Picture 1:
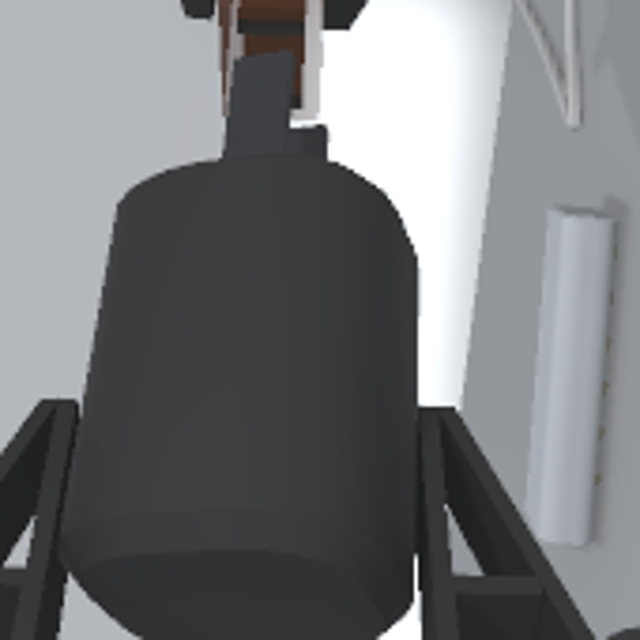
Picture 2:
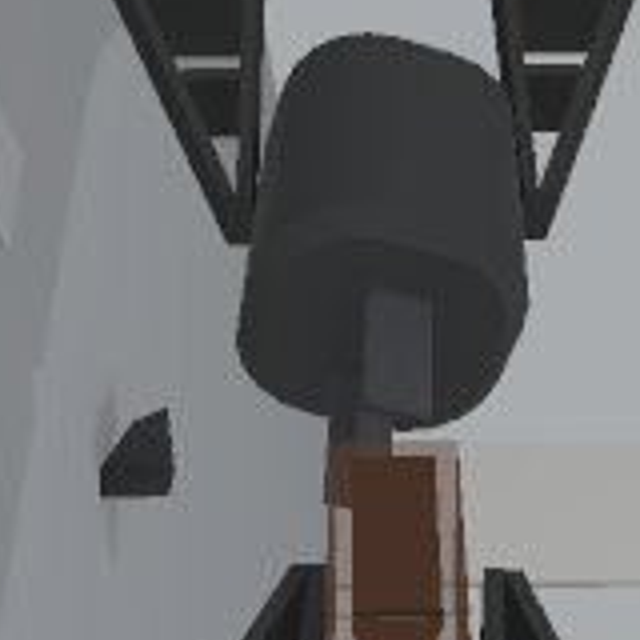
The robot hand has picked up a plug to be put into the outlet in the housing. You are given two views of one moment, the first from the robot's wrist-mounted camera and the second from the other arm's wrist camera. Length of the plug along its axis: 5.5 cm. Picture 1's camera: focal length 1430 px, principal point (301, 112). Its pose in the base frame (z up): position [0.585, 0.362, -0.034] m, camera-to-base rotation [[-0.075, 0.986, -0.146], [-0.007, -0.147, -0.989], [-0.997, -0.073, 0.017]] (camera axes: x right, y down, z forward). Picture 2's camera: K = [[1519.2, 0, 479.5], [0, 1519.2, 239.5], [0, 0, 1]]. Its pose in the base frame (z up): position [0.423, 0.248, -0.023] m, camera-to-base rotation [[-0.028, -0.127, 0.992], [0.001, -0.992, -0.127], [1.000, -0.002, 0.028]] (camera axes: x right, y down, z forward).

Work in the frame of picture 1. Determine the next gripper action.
Turn the plug 17.8° clockwise, as seen from its tail end. Move the plug 1.5 mm to the left and 1.7 mm away from the viewer. Then push it straight in.
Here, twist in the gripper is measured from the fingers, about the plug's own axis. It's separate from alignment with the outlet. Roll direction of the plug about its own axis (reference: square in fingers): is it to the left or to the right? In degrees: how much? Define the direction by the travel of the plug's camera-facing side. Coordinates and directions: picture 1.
Left, 17.8°
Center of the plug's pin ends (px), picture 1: (283, 93)
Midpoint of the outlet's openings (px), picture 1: (270, 66)
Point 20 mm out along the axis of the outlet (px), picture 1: (262, 215)
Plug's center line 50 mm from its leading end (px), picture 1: (241, 543)
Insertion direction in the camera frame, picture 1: [0.03, -0.78, 0.62]
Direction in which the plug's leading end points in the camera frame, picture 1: [0.06, -0.78, 0.62]
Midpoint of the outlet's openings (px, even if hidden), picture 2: (394, 515)
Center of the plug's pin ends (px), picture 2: (376, 462)
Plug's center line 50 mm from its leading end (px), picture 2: (387, 159)
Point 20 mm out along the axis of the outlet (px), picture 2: (391, 367)
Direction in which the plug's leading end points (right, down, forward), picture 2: [0.03, 0.60, -0.80]
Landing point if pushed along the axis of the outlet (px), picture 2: (376, 504)
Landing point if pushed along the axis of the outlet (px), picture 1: (285, 57)
